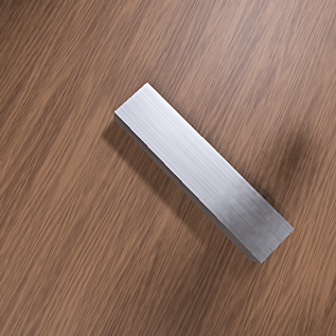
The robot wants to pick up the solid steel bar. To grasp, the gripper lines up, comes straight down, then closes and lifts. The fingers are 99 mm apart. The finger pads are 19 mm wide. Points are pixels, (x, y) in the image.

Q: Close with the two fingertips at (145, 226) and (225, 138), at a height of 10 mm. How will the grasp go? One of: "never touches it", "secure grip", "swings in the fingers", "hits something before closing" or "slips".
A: secure grip
